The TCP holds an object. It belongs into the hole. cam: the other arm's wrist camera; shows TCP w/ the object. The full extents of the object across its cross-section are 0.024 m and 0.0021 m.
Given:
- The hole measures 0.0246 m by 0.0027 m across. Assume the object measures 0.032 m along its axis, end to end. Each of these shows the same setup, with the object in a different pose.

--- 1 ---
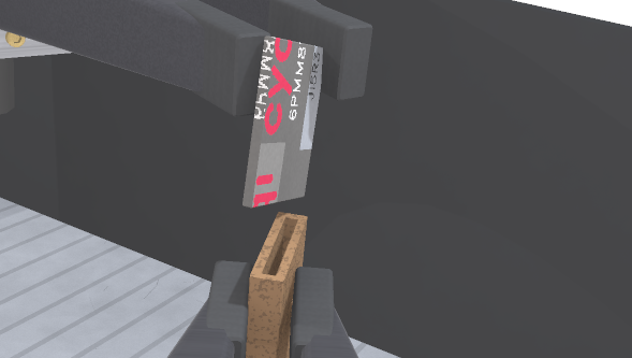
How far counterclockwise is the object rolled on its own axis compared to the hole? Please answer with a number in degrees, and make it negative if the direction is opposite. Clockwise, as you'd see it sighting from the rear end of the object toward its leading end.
-17

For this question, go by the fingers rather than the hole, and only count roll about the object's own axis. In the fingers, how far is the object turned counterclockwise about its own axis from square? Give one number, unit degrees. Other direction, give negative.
+26

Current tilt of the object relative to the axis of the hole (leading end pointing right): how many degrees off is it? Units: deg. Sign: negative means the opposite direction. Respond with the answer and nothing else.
-3

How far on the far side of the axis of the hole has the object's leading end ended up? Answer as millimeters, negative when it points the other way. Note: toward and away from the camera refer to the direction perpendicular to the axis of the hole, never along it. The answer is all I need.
+6.2
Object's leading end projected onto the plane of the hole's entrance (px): [273, 229]

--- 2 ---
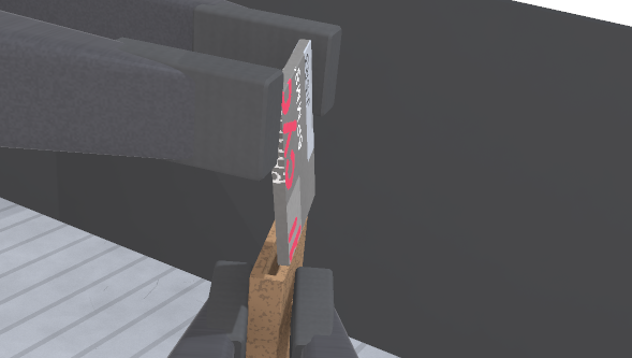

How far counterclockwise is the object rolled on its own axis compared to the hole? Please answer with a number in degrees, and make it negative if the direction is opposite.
-2

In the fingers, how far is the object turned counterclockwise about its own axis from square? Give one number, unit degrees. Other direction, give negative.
+6

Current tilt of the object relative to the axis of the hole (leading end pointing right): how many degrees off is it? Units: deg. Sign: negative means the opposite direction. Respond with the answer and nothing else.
+7

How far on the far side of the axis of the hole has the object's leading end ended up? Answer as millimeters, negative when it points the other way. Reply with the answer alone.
-9.8
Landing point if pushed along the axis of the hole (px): [293, 269]

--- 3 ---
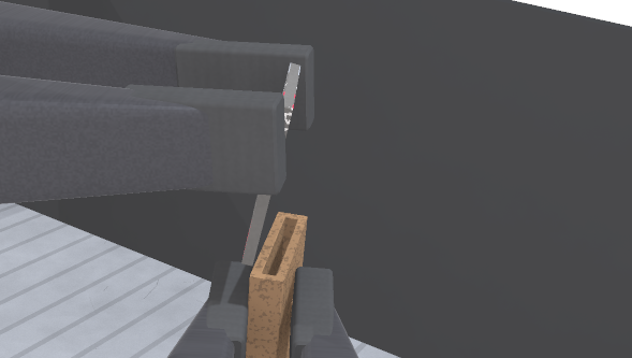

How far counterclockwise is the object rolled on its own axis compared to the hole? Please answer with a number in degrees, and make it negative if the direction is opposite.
+7

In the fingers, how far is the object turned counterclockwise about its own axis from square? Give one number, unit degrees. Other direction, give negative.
+7

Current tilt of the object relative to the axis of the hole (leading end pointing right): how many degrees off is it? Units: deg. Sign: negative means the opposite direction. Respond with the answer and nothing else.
-9

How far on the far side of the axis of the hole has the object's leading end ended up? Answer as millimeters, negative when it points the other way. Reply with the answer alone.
-1.7
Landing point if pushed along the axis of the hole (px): [252, 246]
